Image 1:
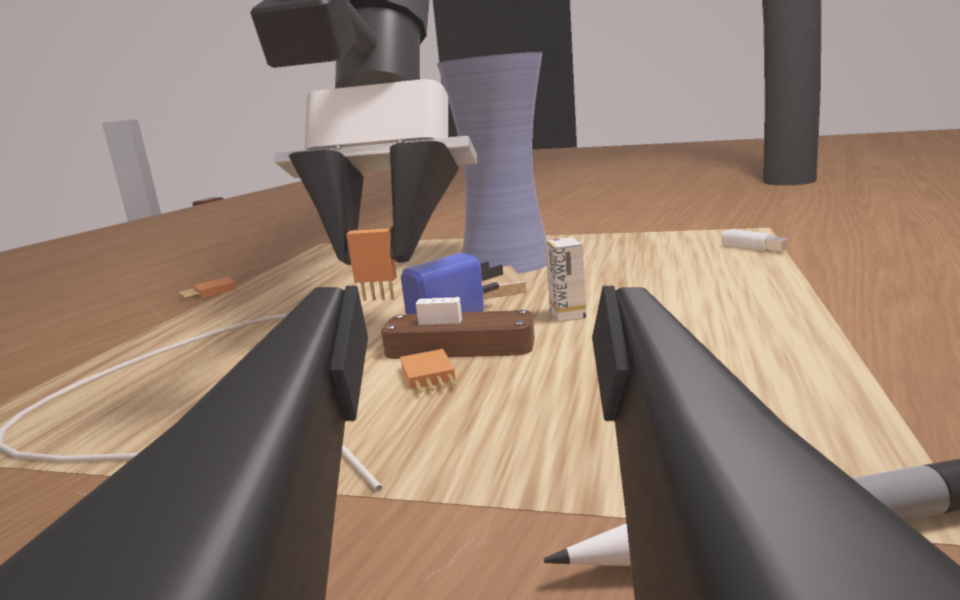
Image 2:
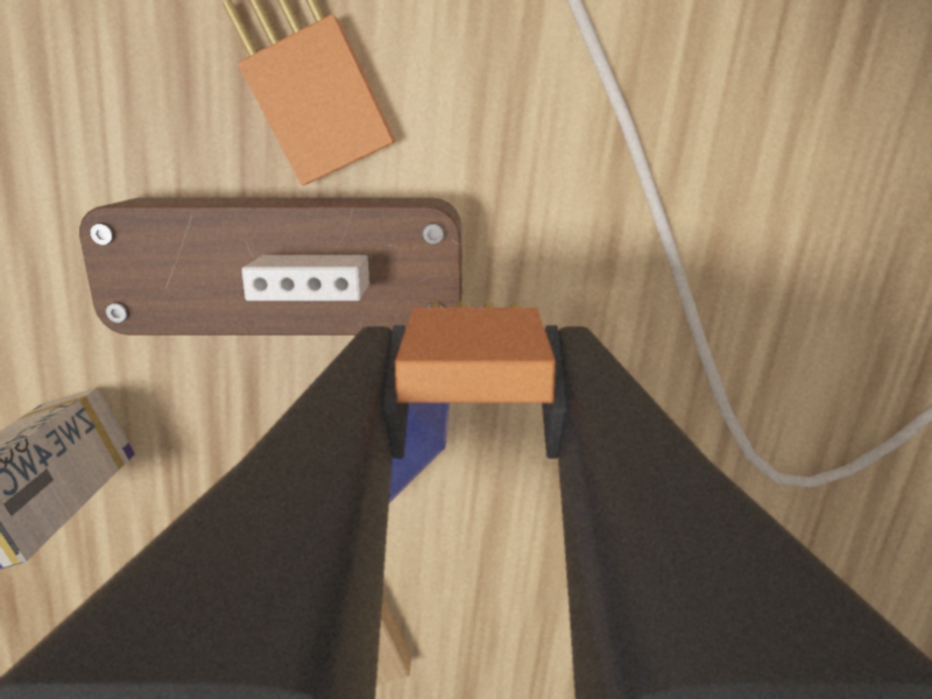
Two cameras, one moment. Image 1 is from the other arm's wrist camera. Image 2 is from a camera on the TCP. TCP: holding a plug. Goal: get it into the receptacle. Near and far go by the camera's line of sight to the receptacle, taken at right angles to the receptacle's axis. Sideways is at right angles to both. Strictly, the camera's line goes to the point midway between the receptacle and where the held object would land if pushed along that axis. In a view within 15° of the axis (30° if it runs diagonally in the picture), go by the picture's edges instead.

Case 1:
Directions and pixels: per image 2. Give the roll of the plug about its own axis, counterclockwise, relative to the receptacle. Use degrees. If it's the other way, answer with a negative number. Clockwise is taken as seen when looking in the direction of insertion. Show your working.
Across its tip, its midline runs from (430, 306) to (520, 306)
Matched to the receptacle, that would run from (430, 306) to (520, 306)
So it's rolled about 0°
=> 0
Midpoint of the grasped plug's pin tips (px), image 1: (378, 300)
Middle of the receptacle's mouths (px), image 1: (437, 300)
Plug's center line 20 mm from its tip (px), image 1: (373, 263)
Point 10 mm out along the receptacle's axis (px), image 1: (435, 281)
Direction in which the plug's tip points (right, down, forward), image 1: [0.09, 0.95, 0.31]
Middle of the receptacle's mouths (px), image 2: (300, 284)
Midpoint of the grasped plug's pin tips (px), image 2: (475, 306)
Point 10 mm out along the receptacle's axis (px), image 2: (285, 298)
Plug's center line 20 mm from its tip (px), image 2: (475, 341)
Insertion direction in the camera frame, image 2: [0.00, -0.33, 0.95]
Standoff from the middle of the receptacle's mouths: 0.1 mm
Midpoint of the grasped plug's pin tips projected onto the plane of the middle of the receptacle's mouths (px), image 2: (475, 306)
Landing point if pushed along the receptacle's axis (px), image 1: (378, 300)
